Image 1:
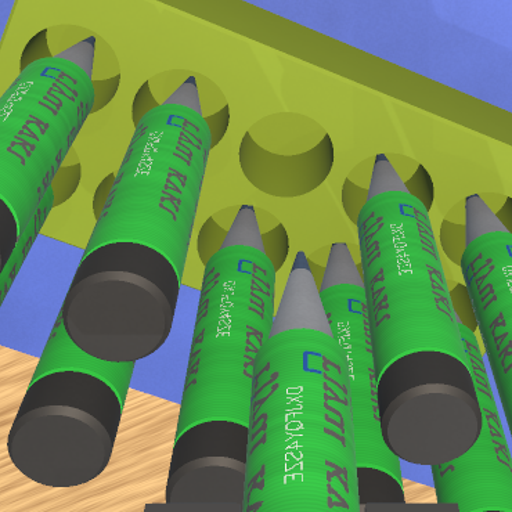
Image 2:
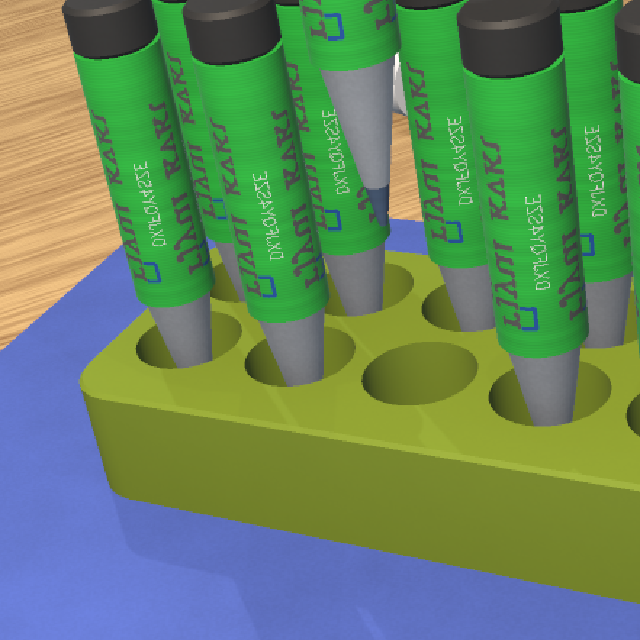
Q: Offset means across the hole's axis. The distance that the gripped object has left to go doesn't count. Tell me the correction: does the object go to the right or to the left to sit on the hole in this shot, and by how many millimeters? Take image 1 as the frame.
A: To the left, 3.6 millimeters
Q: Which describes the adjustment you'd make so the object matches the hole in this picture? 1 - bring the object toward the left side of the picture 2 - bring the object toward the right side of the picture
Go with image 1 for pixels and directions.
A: 1
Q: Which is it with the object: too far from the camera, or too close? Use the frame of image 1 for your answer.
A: Too far from the camera, 9.0 mm.
